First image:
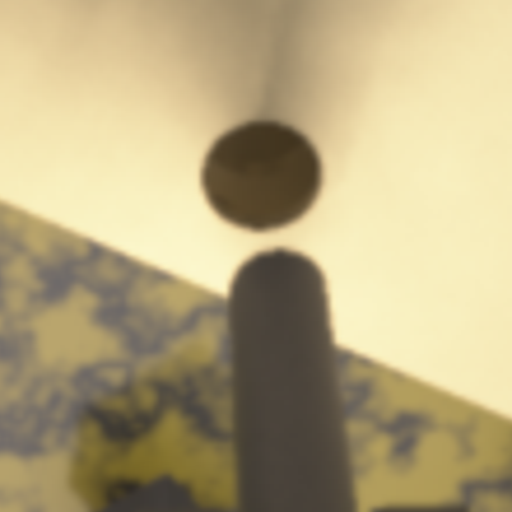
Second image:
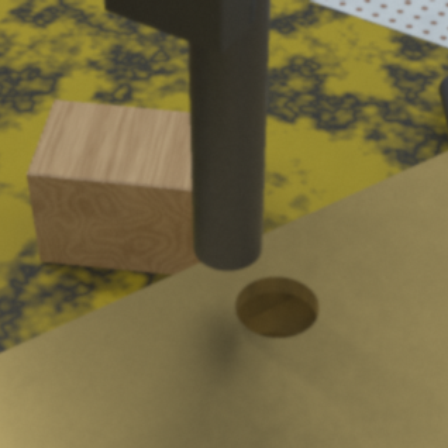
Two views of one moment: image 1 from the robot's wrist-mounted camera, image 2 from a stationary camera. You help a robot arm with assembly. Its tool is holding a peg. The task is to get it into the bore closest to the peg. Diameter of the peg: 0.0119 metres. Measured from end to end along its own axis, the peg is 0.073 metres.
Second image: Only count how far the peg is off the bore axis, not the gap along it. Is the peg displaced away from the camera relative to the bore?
Yes
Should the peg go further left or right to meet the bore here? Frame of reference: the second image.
right
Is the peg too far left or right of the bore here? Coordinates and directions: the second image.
left
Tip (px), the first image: (278, 291)
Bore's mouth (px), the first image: (261, 177)
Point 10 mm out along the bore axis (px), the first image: (264, 216)
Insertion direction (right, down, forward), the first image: [0.00, -0.57, 0.82]
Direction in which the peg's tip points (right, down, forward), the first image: [0.00, -0.57, 0.82]
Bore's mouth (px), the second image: (277, 306)
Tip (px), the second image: (227, 246)
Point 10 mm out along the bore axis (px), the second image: (279, 266)
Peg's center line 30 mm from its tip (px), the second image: (228, 105)
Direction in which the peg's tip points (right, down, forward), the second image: [-0.04, 0.66, 0.75]
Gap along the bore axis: 11.7 mm
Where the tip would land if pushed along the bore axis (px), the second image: (227, 293)
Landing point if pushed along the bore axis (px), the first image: (274, 244)
